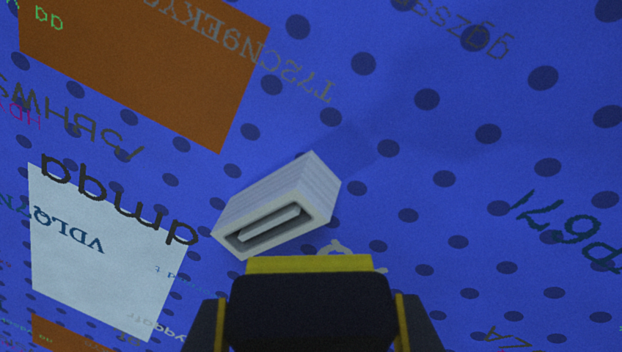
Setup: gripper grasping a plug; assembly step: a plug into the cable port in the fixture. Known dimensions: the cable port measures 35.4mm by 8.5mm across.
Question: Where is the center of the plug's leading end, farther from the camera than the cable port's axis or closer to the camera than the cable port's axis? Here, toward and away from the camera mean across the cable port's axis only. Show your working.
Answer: Leading end at [309, 265], cable port at [265, 228]
Gap along the axis ≈ 15.6 mm
Pushed straight in, it lands at [321, 226]
Its miss has a component of 21.6 px closer to the camera
Scale that way ≈ 2.06 px/mm
Offset = 21.6 / 2.06 = 10.5 mm
Answer: closer
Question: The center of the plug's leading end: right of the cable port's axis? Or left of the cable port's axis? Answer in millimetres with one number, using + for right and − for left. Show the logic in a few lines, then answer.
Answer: Leading end at [309, 265], cable port at [265, 228]
Gap along the axis ≈ 15.6 mm
Pushed straight in, it lands at [321, 226]
Its miss has a component of 51.9 px right
Scale that way ≈ 3.14 px/mm
Offset = 51.9 / 3.14 = 16.5 mm
Answer: 16.5
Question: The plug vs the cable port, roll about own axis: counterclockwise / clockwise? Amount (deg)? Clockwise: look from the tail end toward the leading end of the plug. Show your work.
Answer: Across its leading end, its midline runs from [248, 267] to [370, 264]
Matched to the cable port, that would run from [264, 296] to [358, 232]
So it's rolled about 39° clockwise
Answer: clockwise, 39 degrees
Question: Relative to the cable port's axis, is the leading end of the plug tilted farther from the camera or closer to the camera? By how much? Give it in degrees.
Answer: farther, 17 degrees
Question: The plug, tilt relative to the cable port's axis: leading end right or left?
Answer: left
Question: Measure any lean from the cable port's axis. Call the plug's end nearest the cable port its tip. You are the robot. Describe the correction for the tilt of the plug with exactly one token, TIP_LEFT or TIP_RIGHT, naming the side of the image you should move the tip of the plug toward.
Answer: TIP_RIGHT
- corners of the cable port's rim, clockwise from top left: [223, 237], [295, 200], [313, 218], [240, 252]
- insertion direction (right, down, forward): [0.25, -0.63, 0.74]
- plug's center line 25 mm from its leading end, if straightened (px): [284, 346]
